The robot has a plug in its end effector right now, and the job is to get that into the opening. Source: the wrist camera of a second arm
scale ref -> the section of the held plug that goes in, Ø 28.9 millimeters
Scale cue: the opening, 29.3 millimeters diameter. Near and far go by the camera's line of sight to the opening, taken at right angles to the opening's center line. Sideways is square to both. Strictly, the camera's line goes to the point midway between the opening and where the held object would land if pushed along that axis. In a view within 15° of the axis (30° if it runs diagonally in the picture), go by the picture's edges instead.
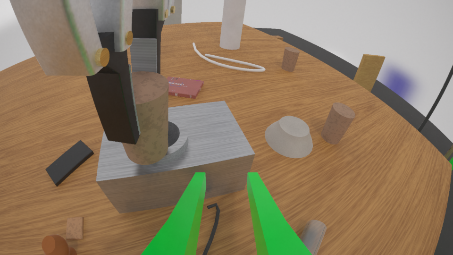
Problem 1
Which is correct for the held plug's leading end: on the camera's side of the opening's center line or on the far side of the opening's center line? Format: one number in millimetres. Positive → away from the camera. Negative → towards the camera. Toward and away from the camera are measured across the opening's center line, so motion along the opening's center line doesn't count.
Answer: -13
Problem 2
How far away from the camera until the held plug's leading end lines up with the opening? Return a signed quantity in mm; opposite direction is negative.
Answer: 13
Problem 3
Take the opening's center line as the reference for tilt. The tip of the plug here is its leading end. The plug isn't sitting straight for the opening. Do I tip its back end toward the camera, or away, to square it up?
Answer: Away
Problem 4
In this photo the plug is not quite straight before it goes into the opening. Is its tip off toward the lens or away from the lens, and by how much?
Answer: Away from the lens, 2°
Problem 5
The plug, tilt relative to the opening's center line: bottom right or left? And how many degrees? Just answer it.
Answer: Left, 3°
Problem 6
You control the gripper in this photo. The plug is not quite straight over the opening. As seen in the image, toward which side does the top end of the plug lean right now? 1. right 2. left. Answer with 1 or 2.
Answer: 1
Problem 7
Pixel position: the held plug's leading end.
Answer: (146, 147)
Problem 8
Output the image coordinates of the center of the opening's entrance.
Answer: (158, 134)
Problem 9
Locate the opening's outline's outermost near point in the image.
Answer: (162, 149)
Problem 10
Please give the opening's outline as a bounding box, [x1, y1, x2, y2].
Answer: [137, 120, 179, 150]
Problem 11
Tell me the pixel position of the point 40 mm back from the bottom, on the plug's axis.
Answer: (137, 90)
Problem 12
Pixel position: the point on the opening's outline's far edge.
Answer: (155, 121)
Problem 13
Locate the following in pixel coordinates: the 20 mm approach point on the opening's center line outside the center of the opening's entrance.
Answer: (154, 109)
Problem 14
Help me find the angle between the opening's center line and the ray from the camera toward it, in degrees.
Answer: 48°
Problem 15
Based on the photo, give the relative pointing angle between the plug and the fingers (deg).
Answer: 0°
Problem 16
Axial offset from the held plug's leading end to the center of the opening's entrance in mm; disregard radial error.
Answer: 3 mm
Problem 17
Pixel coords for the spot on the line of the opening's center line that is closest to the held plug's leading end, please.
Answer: (157, 130)
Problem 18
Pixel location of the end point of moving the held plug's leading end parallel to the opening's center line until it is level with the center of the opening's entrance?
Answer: (147, 151)
